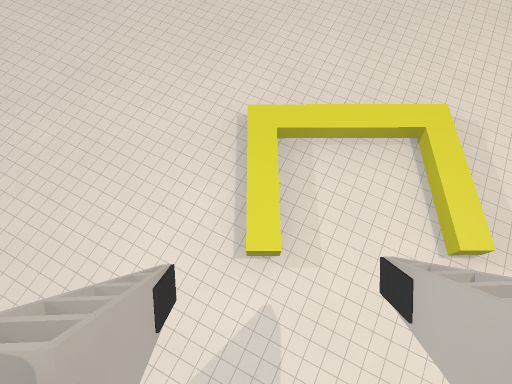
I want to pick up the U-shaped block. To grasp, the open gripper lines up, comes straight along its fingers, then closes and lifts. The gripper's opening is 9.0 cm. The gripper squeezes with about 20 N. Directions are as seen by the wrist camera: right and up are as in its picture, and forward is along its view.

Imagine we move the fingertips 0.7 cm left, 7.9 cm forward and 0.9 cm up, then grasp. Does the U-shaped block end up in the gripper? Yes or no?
Yes

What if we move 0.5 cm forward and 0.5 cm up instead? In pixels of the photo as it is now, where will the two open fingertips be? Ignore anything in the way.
[178, 268] and [375, 261]

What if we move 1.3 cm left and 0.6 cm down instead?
[145, 296] and [350, 289]
